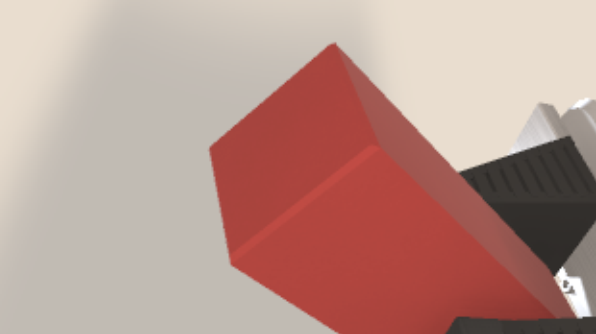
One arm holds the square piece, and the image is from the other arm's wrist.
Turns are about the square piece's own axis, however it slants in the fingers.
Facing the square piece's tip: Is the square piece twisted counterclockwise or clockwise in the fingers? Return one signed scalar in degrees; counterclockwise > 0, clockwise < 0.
3
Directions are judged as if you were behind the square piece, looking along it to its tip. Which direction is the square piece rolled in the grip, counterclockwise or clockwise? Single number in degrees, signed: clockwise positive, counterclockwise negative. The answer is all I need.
3
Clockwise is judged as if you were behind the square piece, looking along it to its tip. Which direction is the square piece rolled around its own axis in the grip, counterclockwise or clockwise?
Clockwise
